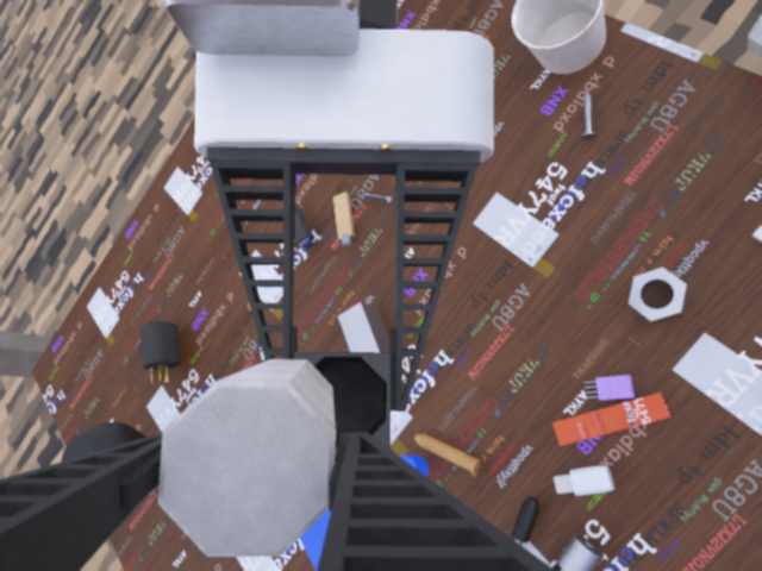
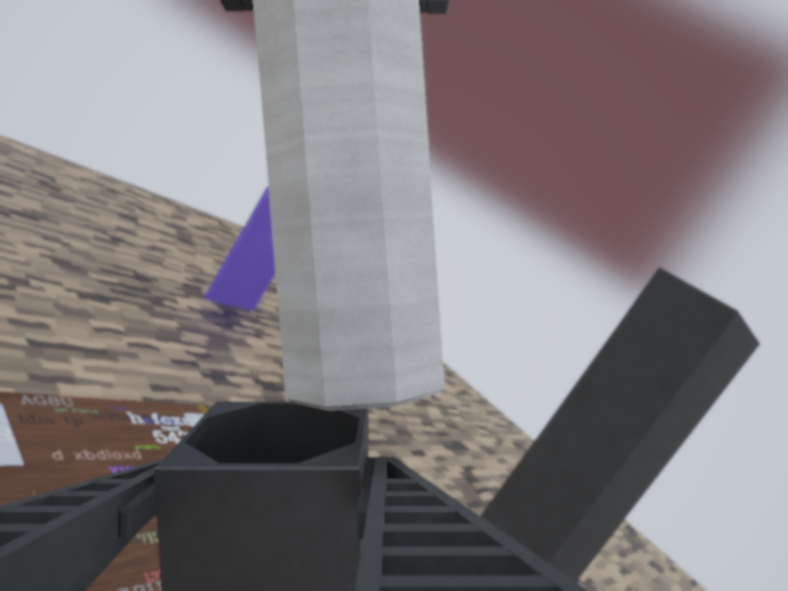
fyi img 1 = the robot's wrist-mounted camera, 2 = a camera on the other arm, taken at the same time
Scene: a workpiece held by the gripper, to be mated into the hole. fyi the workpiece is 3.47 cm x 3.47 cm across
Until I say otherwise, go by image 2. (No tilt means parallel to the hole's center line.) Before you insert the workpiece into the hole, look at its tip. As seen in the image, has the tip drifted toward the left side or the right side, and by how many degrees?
The right side, 3.4 degrees

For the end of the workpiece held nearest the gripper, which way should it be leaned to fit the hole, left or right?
right

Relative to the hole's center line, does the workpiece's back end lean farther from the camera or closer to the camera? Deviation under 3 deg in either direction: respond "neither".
farther
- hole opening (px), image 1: (341, 401)
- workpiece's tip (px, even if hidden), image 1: (287, 403)
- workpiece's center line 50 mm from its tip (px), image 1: (276, 422)
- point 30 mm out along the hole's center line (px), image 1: (337, 402)
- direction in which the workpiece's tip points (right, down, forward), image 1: [-0.09, 0.09, 0.99]
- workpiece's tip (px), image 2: (367, 391)
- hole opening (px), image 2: (276, 429)
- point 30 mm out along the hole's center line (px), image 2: (273, 300)
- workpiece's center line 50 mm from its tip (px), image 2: (351, 171)
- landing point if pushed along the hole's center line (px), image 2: (367, 428)
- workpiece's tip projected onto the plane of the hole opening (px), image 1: (290, 402)

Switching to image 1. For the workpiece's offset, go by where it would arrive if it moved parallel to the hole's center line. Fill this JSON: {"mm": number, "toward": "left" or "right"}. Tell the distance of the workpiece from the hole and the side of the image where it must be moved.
{"mm": 21.0, "toward": "right"}
